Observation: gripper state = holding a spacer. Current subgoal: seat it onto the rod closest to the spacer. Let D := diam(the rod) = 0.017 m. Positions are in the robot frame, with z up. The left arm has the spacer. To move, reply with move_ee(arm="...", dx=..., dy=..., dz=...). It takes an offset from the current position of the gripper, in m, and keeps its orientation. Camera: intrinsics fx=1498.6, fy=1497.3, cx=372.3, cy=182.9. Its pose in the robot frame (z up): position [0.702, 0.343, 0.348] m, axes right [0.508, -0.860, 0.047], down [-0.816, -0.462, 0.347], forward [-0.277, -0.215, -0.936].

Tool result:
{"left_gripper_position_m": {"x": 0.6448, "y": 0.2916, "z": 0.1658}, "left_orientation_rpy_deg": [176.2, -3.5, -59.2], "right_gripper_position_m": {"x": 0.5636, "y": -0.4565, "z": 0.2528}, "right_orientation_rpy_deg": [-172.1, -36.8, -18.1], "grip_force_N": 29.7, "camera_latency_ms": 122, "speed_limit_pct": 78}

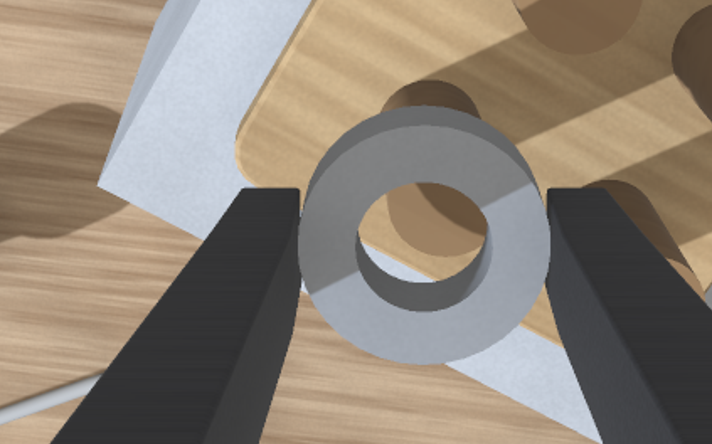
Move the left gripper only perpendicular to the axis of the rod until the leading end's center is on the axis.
move_ee(arm="left", dx=0.0011, dy=-0.0045, dz=0.0000)
